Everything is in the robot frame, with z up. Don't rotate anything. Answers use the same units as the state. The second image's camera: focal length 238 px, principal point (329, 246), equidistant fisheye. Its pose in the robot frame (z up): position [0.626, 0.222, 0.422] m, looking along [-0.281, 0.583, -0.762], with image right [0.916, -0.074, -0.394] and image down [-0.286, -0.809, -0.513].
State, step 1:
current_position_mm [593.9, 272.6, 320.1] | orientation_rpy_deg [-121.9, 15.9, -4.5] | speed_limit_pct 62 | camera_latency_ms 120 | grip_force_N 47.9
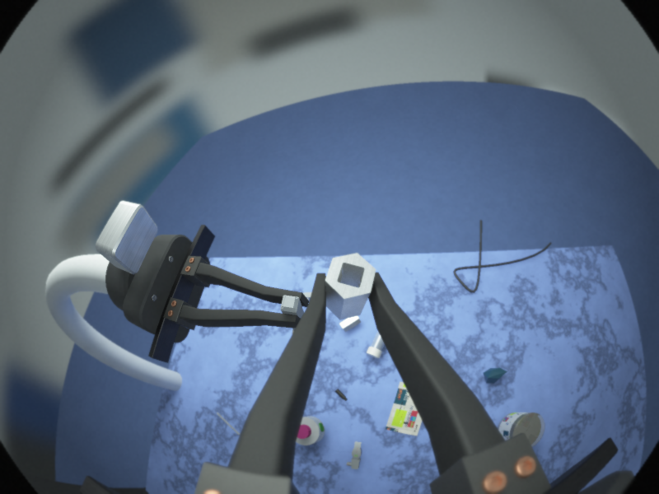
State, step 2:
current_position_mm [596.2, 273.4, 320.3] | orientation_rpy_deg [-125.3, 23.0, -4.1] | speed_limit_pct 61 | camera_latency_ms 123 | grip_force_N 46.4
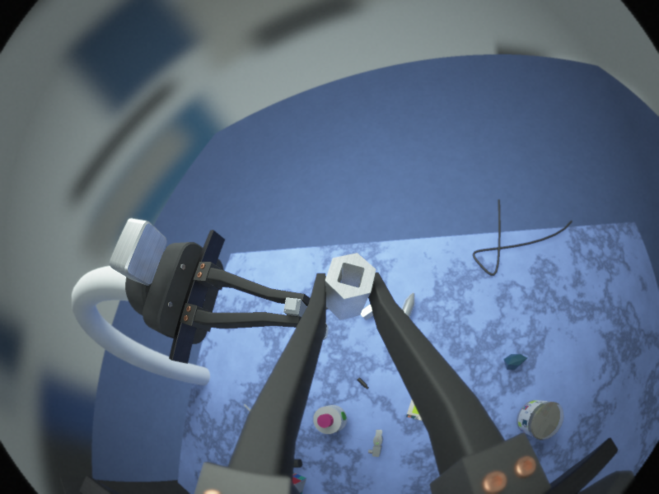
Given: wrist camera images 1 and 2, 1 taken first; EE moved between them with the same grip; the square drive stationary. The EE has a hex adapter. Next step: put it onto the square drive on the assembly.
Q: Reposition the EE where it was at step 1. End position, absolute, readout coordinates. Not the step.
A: [593.9, 272.6, 320.1]

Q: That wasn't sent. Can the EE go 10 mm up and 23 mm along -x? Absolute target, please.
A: [573.2, 273.4, 330.3]

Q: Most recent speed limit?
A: 61%
